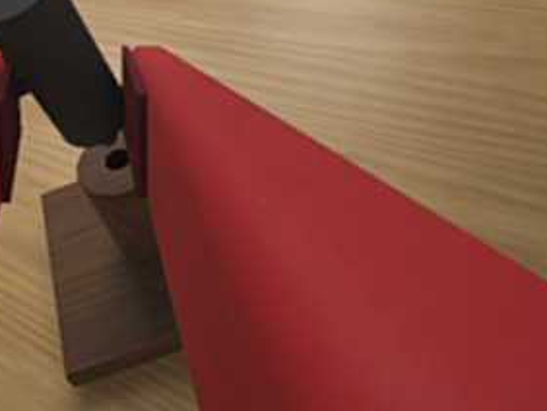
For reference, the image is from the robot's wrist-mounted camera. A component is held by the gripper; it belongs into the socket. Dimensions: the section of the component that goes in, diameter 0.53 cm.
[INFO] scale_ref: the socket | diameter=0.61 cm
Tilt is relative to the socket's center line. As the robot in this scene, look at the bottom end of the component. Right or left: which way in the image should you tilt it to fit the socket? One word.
left

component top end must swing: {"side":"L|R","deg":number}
{"side":"R","deg":4.1}

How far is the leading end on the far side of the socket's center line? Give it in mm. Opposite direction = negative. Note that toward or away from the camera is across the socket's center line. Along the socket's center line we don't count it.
-4
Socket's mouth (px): [117, 159]
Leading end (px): [109, 140]
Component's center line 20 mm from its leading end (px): [67, 75]
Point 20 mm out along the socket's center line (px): [84, 95]
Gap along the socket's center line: 10 mm
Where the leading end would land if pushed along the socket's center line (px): [125, 171]
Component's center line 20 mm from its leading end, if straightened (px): [73, 68]
